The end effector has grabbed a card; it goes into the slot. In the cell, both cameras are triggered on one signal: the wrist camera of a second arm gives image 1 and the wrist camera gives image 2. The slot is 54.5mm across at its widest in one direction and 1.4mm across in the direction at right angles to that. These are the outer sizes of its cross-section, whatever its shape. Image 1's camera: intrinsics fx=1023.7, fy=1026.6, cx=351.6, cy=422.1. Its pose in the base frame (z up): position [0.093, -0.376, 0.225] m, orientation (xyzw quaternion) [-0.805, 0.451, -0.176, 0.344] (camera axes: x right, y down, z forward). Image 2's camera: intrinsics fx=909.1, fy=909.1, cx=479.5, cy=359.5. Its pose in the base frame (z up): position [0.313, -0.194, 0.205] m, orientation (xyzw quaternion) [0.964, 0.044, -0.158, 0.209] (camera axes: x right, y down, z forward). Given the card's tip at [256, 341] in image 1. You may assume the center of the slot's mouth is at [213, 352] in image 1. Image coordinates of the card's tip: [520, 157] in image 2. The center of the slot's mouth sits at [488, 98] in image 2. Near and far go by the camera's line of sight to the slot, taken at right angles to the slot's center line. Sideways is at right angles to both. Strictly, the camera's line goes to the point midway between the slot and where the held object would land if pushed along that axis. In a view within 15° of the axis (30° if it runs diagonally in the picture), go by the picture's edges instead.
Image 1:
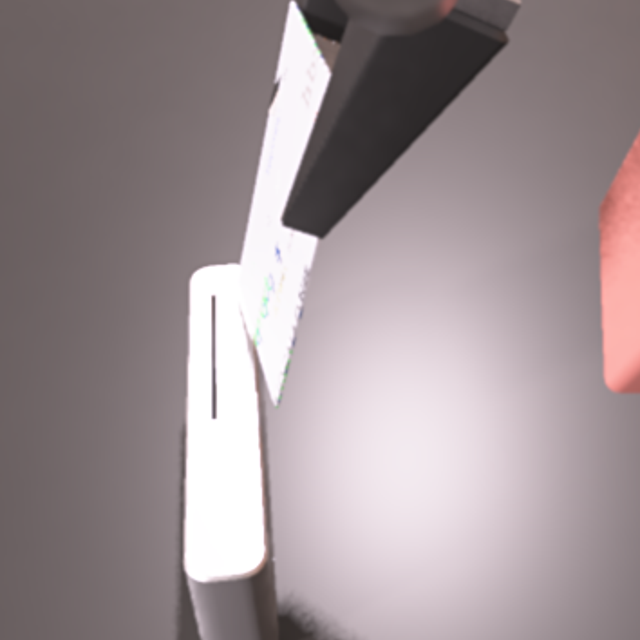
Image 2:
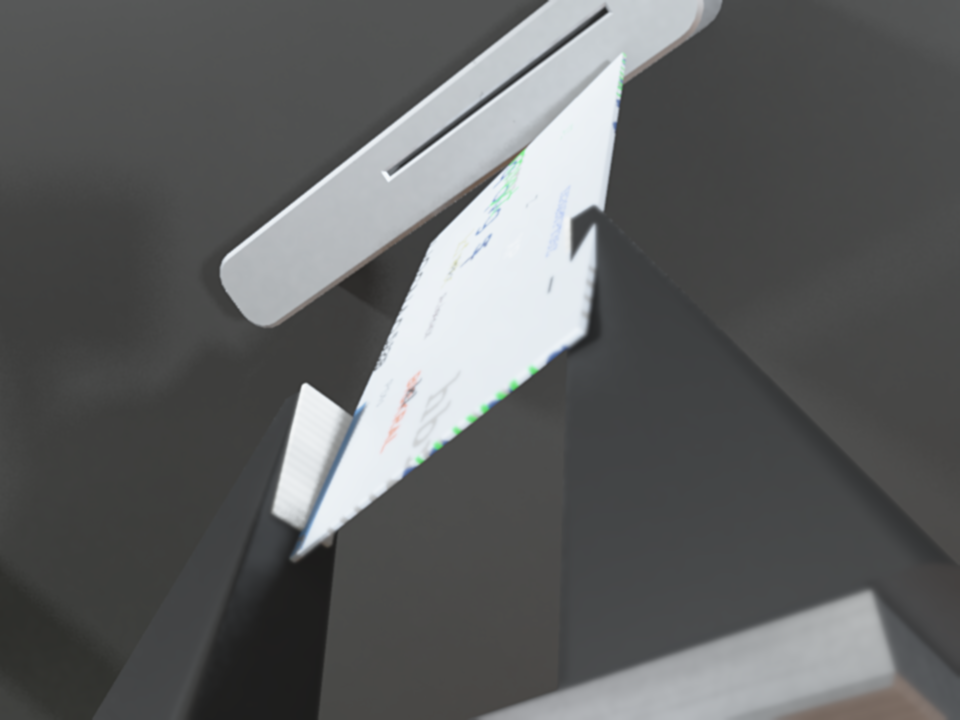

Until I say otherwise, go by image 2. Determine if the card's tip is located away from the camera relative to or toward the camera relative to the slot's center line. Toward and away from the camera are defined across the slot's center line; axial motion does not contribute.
Toward
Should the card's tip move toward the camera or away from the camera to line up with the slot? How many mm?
1 mm away
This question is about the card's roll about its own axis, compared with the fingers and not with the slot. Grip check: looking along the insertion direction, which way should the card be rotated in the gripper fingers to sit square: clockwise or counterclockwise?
Clockwise
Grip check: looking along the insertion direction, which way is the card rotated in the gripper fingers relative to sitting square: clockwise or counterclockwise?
Counterclockwise
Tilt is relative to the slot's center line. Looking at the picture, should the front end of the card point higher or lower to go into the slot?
lower
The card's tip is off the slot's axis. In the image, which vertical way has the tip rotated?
Up
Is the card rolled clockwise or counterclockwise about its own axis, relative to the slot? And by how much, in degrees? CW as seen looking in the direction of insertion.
9.6° counterclockwise
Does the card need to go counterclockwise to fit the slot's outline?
No
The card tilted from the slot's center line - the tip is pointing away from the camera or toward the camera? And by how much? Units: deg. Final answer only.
1.1° away
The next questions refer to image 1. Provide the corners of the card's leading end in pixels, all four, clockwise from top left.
[238, 285], [241, 285], [277, 404], [274, 404]
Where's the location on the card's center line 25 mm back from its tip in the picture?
[272, 270]
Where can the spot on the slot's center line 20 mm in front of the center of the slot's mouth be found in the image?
[204, 296]
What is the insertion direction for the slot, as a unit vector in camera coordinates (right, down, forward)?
[0.03, 0.71, 0.70]
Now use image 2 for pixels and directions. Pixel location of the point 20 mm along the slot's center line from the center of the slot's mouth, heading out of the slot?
[451, 115]
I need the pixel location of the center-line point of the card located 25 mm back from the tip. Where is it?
[500, 217]
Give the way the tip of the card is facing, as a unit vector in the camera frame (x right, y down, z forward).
[0.18, -0.59, 0.79]
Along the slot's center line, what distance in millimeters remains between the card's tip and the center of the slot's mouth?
3 mm
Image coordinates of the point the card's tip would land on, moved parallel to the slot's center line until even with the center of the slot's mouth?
[524, 154]
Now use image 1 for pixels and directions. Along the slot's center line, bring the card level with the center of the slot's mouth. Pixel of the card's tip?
[257, 348]
